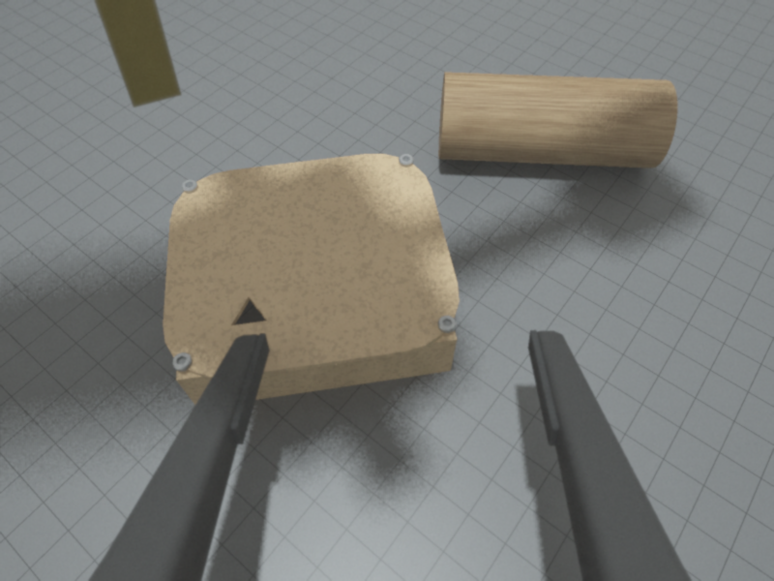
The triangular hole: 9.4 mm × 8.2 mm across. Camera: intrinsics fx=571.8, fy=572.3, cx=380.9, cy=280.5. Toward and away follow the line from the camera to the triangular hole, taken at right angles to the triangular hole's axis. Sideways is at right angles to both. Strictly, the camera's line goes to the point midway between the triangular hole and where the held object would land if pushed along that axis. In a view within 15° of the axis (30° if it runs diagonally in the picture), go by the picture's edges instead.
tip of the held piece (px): x=153, y=93
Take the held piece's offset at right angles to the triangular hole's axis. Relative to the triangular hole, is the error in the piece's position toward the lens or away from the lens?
Away from the lens
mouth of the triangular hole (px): x=249, y=314
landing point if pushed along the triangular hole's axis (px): x=242, y=307
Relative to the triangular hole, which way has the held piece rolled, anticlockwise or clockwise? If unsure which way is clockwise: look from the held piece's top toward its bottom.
anticlockwise
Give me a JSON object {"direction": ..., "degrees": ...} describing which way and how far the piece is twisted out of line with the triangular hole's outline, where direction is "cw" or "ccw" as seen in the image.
{"direction": "ccw", "degrees": 19}
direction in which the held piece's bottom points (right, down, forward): [-0.05, 0.58, 0.81]
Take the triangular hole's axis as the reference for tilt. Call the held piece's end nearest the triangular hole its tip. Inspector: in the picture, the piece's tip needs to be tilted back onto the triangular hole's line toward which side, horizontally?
Right
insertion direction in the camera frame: [0.01, 0.55, 0.83]
